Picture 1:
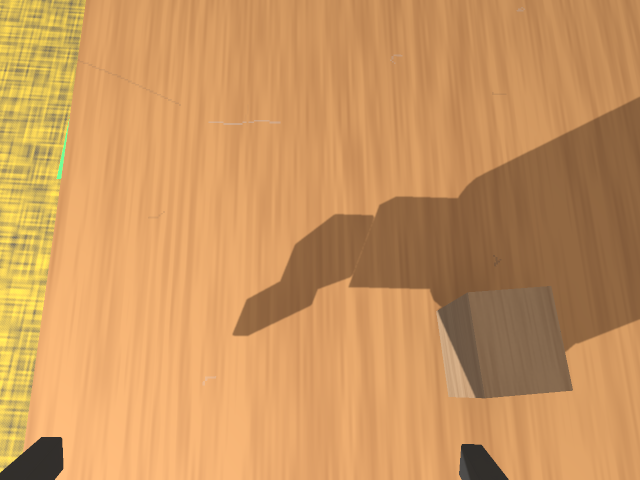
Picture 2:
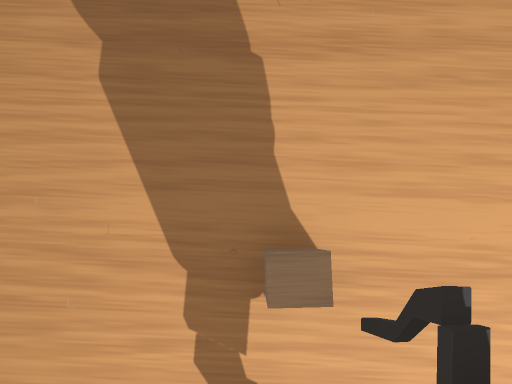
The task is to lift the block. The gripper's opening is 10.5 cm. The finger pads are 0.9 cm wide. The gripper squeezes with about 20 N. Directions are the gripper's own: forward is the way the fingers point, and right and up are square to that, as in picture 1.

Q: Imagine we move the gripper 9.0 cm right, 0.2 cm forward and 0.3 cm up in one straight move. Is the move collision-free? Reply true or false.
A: true

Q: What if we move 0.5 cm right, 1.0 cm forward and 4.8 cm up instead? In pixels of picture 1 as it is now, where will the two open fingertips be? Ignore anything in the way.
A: (92, 268) and (481, 278)
